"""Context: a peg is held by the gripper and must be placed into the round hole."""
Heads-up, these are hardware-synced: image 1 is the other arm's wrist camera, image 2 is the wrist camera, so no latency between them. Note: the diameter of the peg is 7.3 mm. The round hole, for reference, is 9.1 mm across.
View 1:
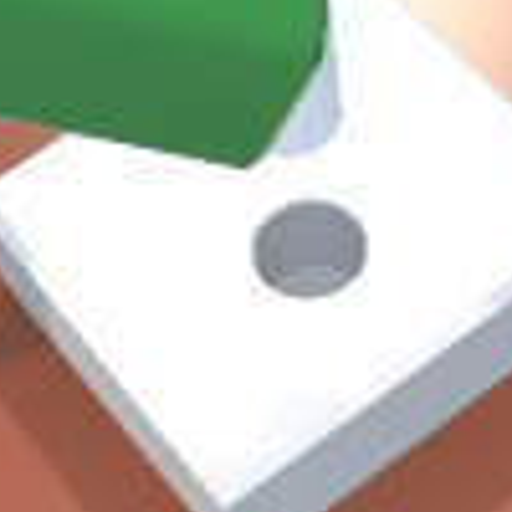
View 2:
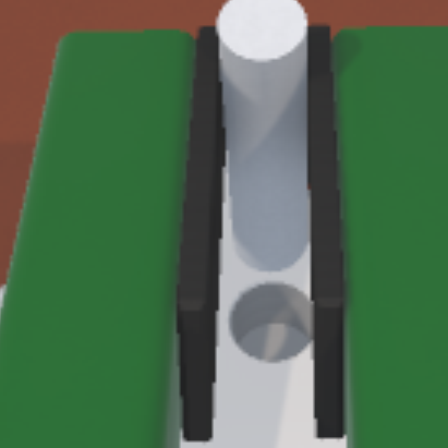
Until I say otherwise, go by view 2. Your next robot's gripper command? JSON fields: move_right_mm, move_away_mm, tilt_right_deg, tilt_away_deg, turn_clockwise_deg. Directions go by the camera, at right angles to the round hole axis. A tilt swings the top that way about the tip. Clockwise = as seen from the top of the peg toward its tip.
{"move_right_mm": 0.1, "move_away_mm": 0.1, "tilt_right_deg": 0, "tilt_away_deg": 0, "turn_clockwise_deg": 0}
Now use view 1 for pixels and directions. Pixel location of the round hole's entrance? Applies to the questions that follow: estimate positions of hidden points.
(309,248)
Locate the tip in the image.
(290,115)
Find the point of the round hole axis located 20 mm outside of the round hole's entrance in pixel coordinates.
(288,95)
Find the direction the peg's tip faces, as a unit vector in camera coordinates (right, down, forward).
[0.03, 0.51, 0.86]
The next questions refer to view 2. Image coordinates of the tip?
(270,238)
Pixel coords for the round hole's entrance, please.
(273,320)
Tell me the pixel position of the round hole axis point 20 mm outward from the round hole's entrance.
(270,225)
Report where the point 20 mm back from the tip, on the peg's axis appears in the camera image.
(266,127)
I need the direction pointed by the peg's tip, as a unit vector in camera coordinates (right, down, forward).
[0.00, 0.63, 0.77]
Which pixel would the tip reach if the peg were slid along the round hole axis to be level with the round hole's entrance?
(273,320)
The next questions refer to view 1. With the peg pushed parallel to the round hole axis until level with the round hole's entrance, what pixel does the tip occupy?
(308,247)
